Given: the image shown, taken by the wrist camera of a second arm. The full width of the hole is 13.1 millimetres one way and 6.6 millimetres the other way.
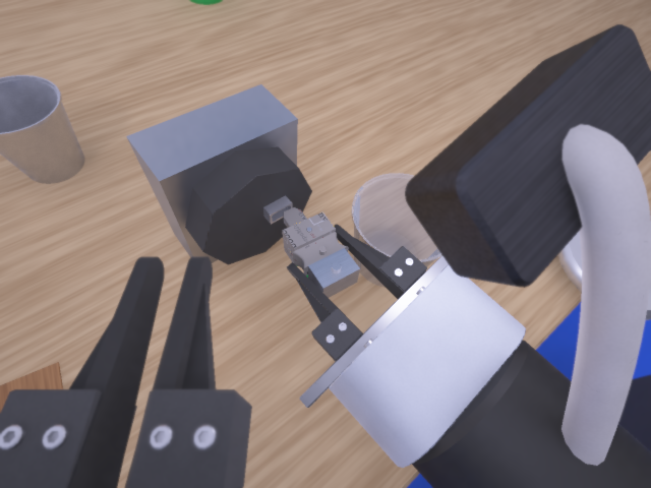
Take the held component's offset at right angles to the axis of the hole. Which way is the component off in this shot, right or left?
It's off to the right.

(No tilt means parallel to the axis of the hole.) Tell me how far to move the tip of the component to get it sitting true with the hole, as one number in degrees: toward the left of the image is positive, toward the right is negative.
5°

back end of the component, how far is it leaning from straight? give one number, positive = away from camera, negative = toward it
-6°

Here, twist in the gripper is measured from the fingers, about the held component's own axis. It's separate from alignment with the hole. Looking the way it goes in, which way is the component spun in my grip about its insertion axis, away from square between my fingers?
Clockwise

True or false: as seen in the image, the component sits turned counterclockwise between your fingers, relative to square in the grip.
False

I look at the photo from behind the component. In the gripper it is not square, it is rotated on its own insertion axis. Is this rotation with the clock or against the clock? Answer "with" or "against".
with
